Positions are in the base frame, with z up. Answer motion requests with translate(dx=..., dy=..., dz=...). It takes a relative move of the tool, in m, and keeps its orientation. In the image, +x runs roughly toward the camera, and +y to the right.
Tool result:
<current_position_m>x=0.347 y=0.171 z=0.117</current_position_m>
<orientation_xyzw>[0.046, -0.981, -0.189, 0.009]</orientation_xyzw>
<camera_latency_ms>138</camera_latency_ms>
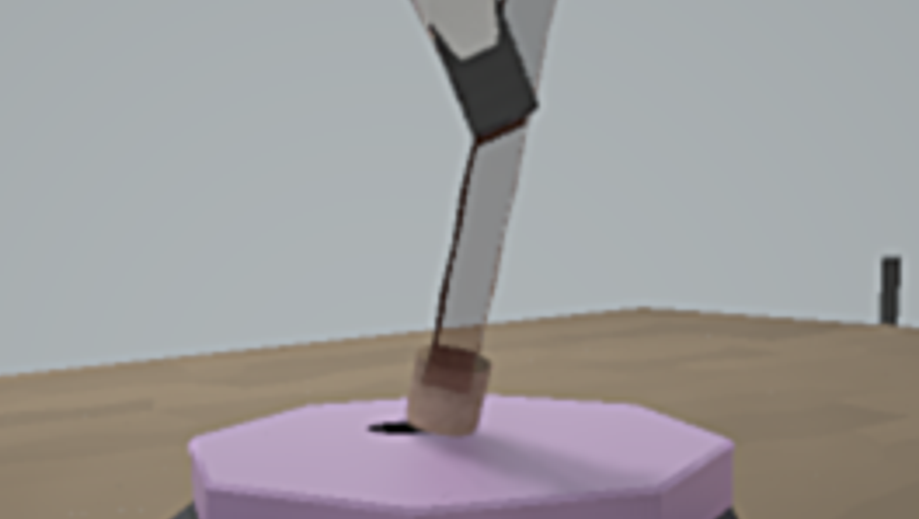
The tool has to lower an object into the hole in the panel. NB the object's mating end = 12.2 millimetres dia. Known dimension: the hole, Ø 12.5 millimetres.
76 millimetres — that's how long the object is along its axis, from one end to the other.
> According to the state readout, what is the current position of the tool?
x=0.347 y=0.171 z=0.117

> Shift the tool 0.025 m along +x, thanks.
translate(dx=0.025, dy=0.000, dz=0.000)
